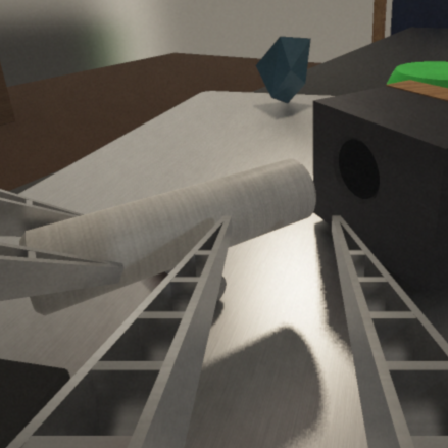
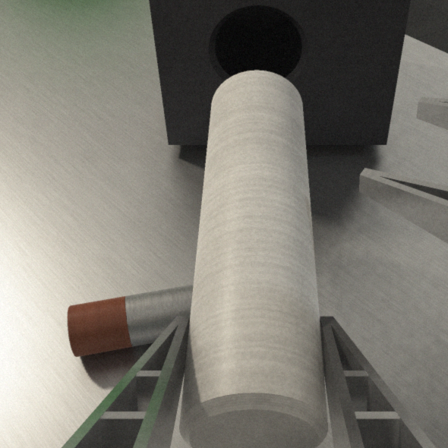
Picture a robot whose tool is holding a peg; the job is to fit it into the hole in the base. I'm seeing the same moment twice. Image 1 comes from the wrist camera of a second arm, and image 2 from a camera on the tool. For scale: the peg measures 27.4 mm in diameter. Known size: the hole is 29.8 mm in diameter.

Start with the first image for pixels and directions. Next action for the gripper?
It's lined up and straight, so guide it straight in.
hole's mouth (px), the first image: (354, 170)
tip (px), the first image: (300, 187)
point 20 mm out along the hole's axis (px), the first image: (321, 181)
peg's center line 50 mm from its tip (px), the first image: (192, 222)
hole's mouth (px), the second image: (258, 51)
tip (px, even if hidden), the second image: (257, 105)
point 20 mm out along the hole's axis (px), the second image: (257, 84)
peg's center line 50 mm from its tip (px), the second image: (255, 225)
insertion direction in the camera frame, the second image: [0.00, -0.68, 0.73]
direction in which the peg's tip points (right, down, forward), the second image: [0.00, -0.68, 0.73]
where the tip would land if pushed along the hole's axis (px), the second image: (258, 51)
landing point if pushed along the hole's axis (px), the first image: (354, 170)

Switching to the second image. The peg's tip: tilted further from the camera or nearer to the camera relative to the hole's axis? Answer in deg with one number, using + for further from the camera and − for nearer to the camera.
0.0
